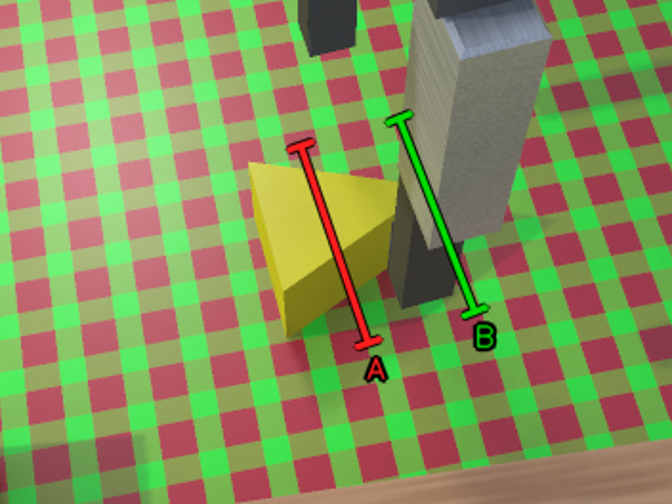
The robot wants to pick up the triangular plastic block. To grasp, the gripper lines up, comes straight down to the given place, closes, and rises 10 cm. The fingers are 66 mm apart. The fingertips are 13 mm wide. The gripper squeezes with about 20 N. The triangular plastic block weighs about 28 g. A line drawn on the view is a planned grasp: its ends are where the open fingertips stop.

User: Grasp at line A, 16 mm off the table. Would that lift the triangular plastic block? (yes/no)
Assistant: yes
